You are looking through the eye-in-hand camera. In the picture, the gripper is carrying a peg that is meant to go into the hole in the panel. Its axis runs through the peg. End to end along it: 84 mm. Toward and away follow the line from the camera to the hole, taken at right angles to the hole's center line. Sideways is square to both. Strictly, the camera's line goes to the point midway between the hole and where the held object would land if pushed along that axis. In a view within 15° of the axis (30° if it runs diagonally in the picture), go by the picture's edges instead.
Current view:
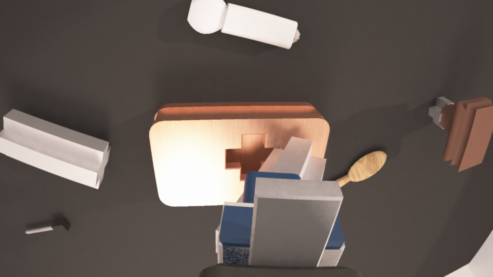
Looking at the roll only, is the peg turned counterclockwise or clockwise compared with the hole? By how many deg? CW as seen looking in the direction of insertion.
0 deg
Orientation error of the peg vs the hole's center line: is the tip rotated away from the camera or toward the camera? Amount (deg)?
18 deg away
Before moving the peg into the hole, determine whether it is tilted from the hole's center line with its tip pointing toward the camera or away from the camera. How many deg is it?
18 deg away
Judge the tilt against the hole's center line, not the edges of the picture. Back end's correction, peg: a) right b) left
a
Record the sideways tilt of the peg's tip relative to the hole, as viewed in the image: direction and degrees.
Right, 24°
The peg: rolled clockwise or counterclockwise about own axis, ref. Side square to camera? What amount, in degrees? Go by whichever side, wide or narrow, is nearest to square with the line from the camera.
13 deg counterclockwise
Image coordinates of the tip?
[298, 162]
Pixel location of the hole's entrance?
[253, 158]
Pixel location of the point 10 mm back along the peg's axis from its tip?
[295, 169]
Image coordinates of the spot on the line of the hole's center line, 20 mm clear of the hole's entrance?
[258, 176]
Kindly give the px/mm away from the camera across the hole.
1.3
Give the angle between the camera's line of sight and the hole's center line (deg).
35
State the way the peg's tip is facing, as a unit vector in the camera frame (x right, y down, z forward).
[0.37, -0.36, 0.86]
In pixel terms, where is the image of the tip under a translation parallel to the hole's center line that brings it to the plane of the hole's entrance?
[294, 154]
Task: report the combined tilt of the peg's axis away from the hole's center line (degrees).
30
